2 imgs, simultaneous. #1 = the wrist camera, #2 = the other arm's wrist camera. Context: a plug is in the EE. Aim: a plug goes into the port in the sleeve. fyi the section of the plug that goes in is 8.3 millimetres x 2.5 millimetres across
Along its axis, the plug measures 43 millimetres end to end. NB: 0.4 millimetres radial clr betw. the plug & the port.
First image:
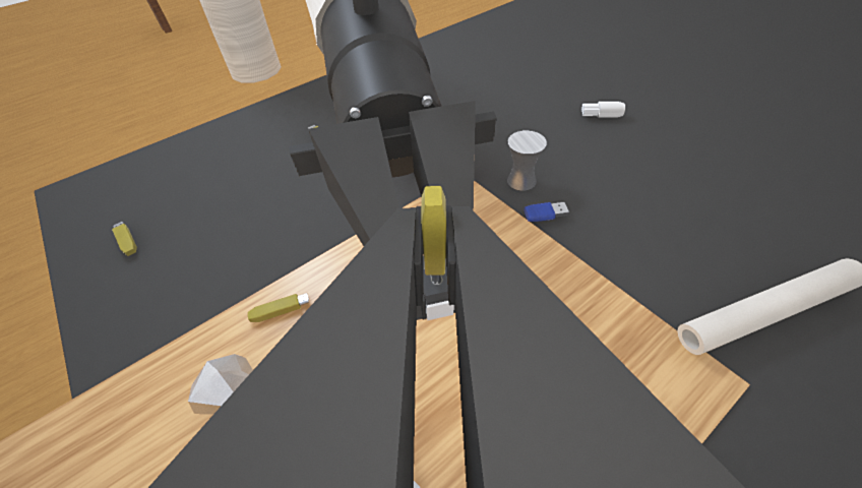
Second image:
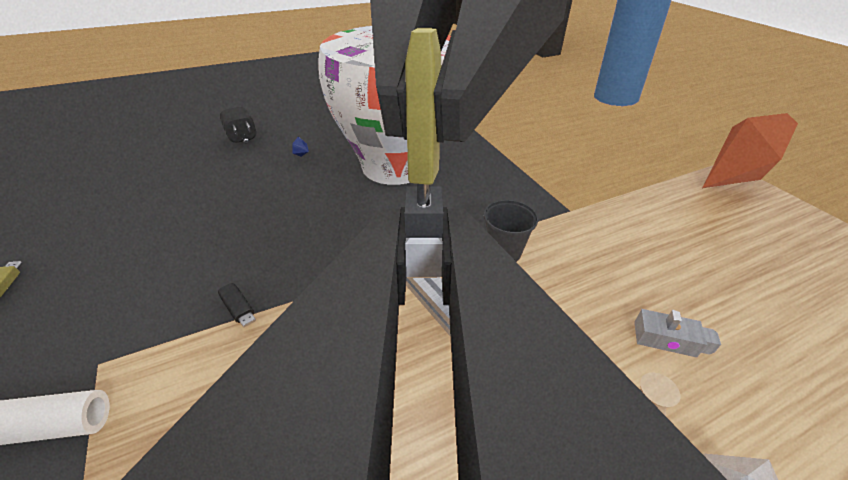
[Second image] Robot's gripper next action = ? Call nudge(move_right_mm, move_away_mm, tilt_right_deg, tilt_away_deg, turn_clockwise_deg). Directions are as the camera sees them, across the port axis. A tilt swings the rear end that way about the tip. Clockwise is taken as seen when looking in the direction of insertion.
nudge(0.0, 0.1, 0, 0, -12)
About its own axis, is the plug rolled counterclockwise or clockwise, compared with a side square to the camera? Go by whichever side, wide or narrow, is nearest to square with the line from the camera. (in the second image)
Clockwise
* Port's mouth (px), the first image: [435, 272]
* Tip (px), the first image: [435, 272]
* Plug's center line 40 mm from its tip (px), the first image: [433, 203]
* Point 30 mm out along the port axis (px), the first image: [434, 224]
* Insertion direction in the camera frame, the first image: [0.02, 0.54, 0.84]
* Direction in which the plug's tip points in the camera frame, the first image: [0.02, 0.54, 0.84]
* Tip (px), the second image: [423, 198]
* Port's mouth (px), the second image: [423, 199]
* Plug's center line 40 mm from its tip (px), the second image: [424, 46]
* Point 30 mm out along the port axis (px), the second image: [423, 91]
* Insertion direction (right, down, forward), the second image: [0.00, 0.83, 0.55]
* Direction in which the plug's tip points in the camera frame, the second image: [0.00, 0.83, 0.55]
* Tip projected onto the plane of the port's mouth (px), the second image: [423, 199]
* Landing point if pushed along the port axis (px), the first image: [435, 272]
